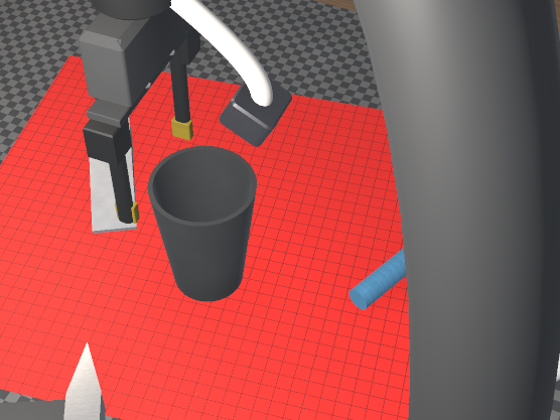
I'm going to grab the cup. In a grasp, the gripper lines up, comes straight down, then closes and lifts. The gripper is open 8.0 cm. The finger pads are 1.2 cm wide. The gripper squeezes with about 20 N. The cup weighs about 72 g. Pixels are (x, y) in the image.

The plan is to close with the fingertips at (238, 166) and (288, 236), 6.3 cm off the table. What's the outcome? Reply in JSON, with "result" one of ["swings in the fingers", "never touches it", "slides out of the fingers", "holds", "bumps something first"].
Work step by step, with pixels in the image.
Way in: clear.
Between the pads: nothing. They close 0.3 cm to the side of it.
Answer: {"result": "never touches it"}
